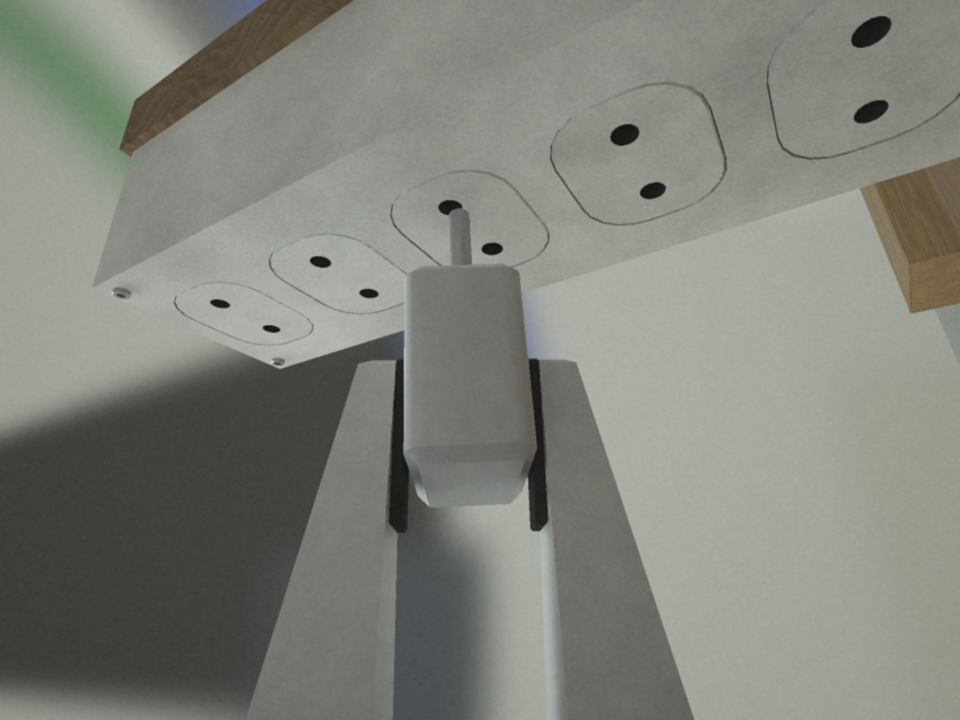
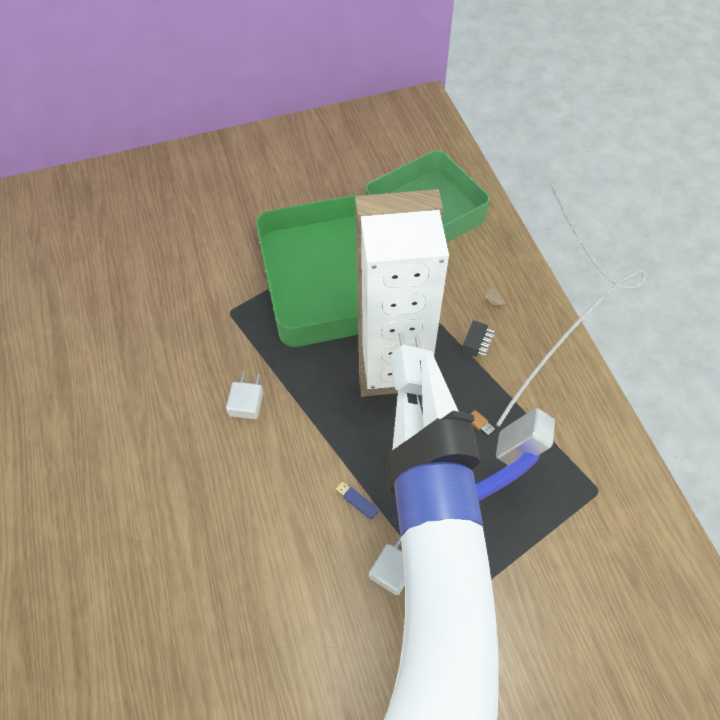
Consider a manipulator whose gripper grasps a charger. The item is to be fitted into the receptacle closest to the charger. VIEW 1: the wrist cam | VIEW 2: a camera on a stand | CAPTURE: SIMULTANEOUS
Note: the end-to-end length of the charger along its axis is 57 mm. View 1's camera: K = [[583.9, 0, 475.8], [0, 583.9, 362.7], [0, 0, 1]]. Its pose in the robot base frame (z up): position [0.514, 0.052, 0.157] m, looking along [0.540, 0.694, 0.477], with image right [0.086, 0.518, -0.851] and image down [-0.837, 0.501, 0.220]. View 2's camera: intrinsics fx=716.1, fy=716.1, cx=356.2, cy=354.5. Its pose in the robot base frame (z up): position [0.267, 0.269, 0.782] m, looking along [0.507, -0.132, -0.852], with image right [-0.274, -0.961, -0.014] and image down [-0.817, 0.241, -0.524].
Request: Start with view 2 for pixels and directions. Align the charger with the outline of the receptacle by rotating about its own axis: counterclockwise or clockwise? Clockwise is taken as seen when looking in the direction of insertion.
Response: counterclockwise
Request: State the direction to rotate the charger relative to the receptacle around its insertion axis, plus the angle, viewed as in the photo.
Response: counterclockwise, 32°
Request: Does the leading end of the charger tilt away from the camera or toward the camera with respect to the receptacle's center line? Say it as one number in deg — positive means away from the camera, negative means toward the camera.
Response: -3
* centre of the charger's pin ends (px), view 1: [459, 241]
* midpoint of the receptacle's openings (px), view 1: [472, 229]
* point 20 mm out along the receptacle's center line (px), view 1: [472, 301]
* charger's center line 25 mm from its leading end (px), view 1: [464, 337]
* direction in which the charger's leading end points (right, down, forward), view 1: [-0.05, -0.90, 0.44]
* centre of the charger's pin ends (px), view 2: [408, 335]
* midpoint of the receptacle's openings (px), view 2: [402, 329]
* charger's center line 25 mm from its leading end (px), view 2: [412, 358]
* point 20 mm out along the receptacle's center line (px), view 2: [405, 347]
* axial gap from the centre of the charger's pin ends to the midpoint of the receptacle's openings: 6.7 mm
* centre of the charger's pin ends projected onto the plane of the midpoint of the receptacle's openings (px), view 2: [407, 329]
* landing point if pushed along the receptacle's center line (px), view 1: [459, 217]
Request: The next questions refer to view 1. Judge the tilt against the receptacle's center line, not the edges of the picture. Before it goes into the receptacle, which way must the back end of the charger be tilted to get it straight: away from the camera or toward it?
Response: The back end must be tilted 2° away from the camera.
